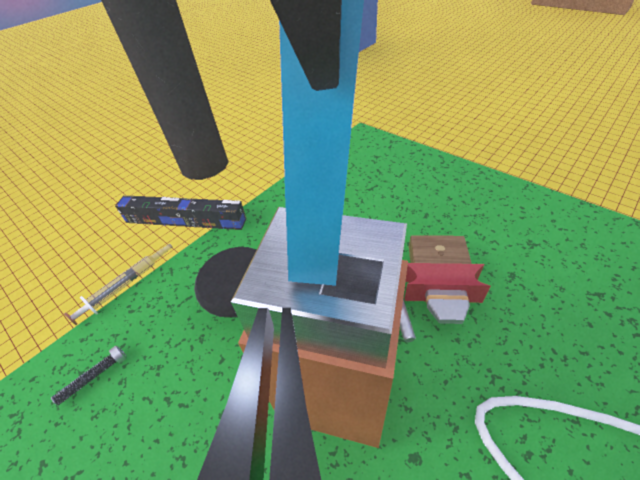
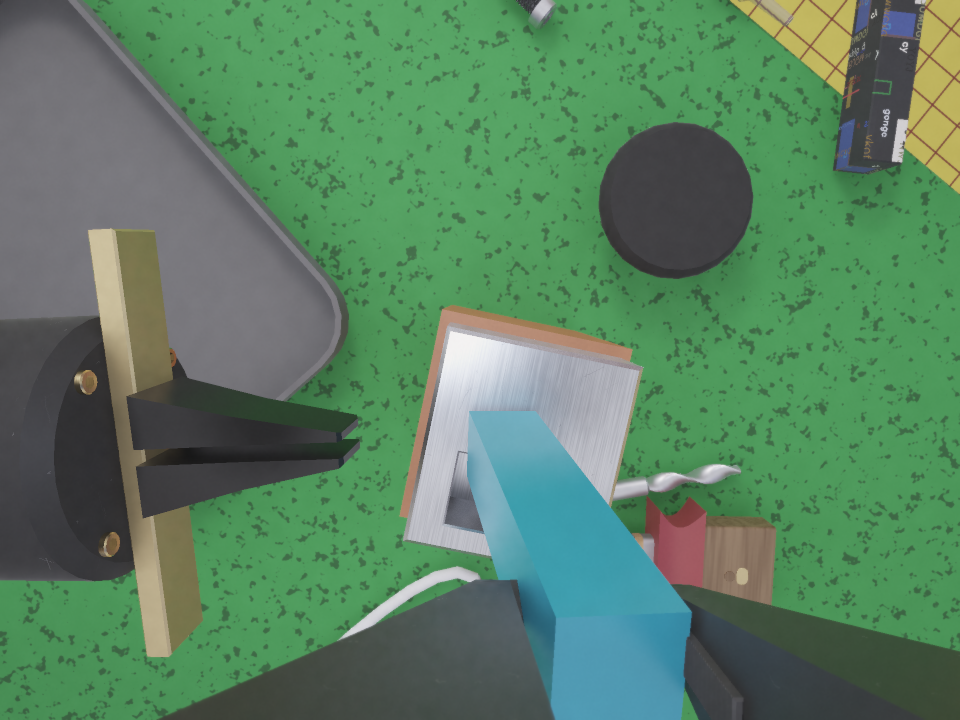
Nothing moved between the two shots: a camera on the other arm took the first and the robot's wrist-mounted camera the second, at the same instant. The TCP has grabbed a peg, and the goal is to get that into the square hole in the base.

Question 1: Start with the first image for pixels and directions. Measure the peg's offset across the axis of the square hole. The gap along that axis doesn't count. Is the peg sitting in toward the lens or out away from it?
out
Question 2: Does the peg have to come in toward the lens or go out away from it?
in
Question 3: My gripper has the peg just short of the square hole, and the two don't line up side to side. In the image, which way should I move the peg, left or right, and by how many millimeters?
Right, 13.6 mm
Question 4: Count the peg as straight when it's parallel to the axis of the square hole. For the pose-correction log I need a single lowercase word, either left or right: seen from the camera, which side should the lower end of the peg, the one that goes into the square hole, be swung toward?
right
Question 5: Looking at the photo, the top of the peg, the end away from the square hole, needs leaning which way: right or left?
left
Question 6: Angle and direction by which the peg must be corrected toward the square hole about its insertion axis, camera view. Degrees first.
10.3° clockwise
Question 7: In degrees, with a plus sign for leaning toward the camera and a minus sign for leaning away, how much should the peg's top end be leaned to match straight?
+6.1°
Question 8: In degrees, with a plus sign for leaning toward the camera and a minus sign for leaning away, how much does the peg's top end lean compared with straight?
-6.1°
